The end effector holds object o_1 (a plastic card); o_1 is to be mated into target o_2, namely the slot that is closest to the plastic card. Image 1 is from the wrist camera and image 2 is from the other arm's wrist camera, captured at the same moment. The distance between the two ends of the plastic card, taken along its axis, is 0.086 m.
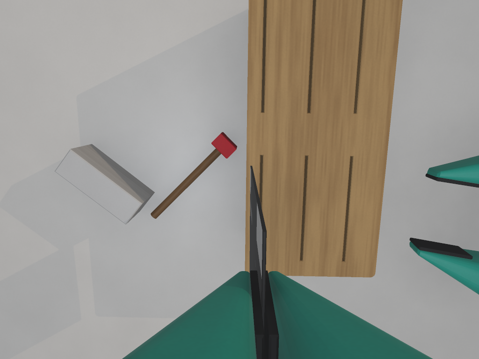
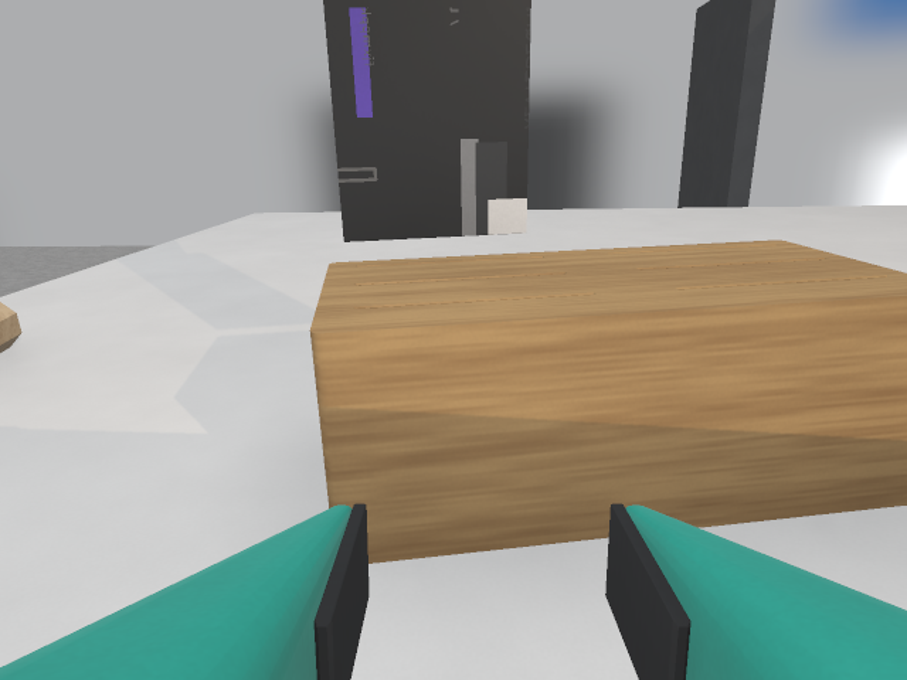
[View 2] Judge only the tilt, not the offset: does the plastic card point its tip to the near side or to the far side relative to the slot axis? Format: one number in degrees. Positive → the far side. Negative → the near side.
1
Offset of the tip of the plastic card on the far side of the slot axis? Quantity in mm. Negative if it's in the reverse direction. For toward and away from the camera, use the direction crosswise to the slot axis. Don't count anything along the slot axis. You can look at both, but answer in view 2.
4.3
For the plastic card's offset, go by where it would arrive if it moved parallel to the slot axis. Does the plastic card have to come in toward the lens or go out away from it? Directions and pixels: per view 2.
in
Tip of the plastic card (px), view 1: [250, 220]
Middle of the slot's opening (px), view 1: [260, 209]
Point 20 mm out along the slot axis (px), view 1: [262, 222]
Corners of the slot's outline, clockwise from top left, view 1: [260, 157], [262, 157], [260, 258], [258, 258]
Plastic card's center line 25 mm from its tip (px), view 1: [252, 240]
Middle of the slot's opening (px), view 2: [452, 261]
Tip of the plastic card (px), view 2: [436, 237]
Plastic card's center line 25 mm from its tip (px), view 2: [433, 148]
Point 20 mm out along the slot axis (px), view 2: [450, 191]
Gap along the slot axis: 6.4 mm
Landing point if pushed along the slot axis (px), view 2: [437, 258]
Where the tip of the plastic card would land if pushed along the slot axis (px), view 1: [250, 216]
